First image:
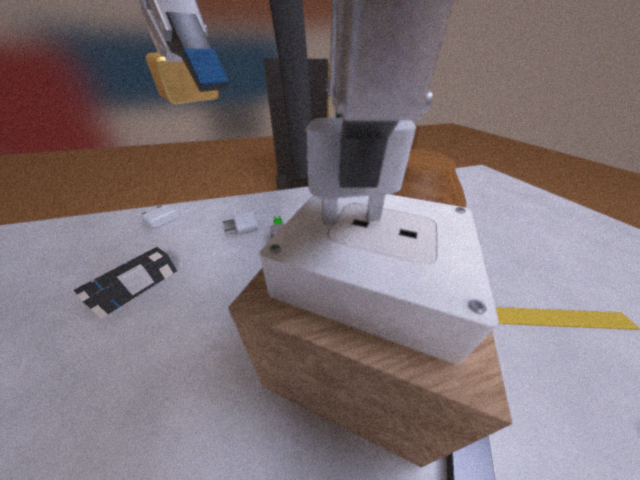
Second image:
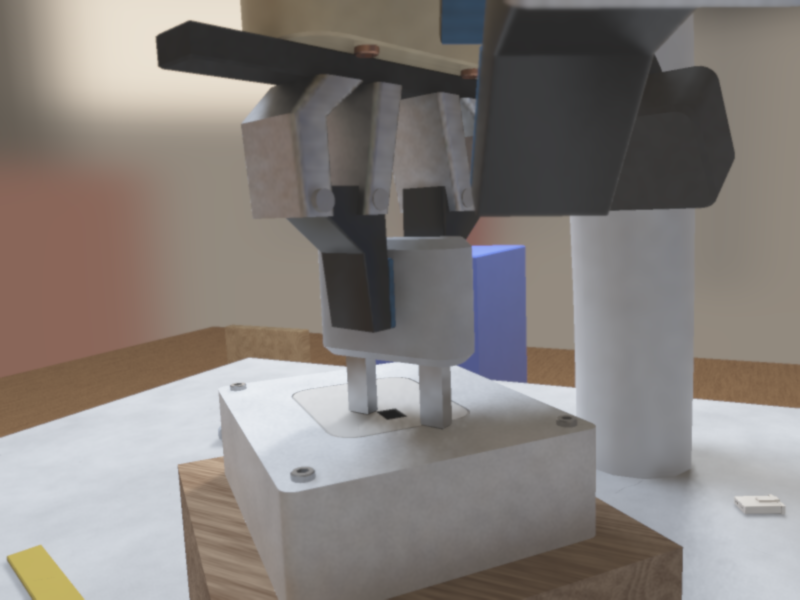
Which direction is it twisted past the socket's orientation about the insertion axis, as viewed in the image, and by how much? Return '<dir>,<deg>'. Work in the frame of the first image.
counterclockwise,31
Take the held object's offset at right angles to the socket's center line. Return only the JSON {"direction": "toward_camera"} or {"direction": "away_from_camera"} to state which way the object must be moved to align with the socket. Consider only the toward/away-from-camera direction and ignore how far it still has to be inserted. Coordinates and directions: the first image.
{"direction": "toward_camera"}
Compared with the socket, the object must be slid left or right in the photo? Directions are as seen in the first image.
Right
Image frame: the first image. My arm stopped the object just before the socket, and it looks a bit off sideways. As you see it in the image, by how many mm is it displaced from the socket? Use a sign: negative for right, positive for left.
+15 mm
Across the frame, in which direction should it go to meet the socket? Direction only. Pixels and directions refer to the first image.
right
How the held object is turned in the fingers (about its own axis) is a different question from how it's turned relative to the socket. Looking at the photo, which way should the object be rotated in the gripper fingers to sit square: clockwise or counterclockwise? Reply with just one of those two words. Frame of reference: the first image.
clockwise
